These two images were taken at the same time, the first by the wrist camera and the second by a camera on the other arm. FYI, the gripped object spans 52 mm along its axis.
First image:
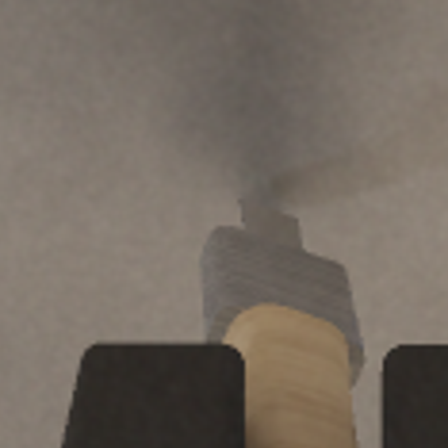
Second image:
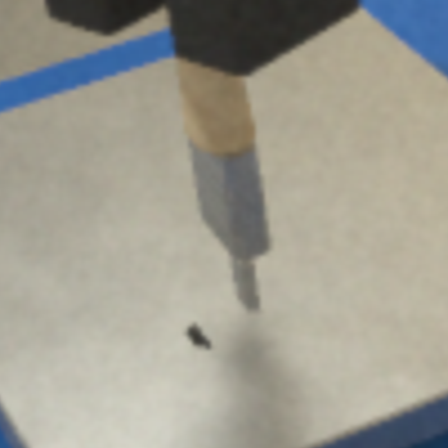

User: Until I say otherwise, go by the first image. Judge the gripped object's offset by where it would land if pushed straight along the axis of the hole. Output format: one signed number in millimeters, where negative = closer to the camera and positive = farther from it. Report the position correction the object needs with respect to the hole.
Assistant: 6.2

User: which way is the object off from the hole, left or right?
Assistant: right

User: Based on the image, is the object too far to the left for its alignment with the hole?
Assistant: No

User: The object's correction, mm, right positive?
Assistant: -2.4 mm

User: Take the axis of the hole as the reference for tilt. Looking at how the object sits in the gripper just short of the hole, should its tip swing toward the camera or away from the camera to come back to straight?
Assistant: Its tip should swing 2° away from the camera.

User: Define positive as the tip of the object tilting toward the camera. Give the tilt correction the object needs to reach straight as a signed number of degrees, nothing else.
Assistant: -2
